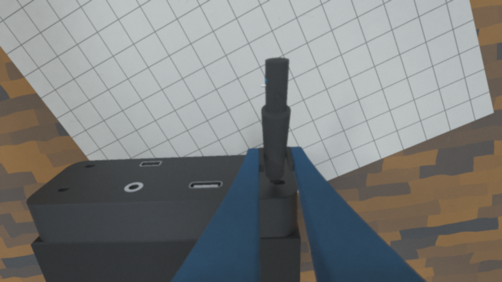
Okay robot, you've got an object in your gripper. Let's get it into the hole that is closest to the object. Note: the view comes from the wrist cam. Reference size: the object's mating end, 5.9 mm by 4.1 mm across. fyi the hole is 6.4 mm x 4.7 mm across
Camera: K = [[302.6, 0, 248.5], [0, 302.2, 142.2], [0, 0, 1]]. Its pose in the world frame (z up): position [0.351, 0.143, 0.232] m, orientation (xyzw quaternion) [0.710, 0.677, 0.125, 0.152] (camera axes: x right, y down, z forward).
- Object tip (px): [274, 180]
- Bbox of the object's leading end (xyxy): [269, 177, 279, 183]
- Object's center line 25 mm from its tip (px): [275, 149]
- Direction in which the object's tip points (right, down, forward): [0.04, 0.72, 0.69]
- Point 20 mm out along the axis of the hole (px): [278, 150]
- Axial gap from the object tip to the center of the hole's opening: 1.9 mm
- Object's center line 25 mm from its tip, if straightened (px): [273, 140]
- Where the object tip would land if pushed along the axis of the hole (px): [274, 183]
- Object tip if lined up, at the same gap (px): [279, 179]

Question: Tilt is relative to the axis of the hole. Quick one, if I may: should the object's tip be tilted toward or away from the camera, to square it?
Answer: Toward

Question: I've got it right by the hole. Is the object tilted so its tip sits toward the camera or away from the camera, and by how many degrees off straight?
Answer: Tip away from the camera, 21.2°

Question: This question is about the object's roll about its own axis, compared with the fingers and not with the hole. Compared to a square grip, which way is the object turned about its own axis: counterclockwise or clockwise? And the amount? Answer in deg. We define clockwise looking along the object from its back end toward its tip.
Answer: Hard to tell from this view: somewhere between 23.0° clockwise and 22.0° counterclockwise. I'd look again from closer, or from another side.

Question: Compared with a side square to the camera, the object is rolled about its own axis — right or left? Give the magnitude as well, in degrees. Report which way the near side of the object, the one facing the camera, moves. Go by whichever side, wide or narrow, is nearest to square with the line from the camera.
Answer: Can't tell exactly from this view: probably between 34.0° left and 11.0° right. I'd look again from closer, or from another side.

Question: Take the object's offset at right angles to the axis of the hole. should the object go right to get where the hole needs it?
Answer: yes

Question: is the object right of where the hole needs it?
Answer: no

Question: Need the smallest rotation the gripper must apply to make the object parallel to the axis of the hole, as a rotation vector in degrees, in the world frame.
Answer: [0, -21, 1]

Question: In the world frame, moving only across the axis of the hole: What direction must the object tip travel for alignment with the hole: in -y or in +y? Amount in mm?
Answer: 2.9 mm +y

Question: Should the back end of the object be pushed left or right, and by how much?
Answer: Left, 1.9°

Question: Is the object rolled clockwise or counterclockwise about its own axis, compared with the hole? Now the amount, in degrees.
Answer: Unclear from this view: somewhere between 14.0° clockwise and 31.0° counterclockwise. I'd look again from closer, or from another side.

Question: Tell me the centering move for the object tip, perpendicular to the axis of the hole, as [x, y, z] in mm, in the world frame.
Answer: [0.0, 2.9, -1.1]

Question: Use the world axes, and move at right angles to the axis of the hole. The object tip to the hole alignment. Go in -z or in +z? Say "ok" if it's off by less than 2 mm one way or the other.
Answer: ok

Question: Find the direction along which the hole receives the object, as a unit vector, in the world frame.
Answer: [1.00, 0.00, 0.00]
